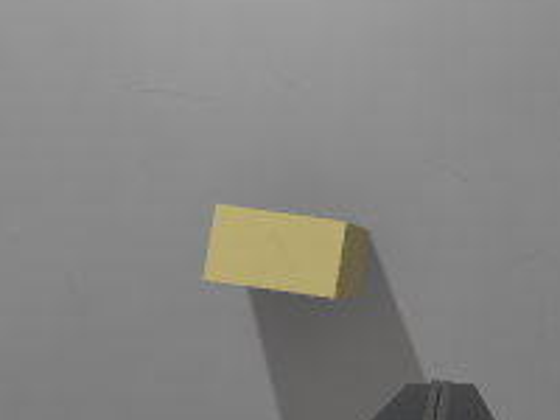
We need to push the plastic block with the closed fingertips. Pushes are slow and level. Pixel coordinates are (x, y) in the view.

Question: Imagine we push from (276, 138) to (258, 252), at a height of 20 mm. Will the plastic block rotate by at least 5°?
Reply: Yes
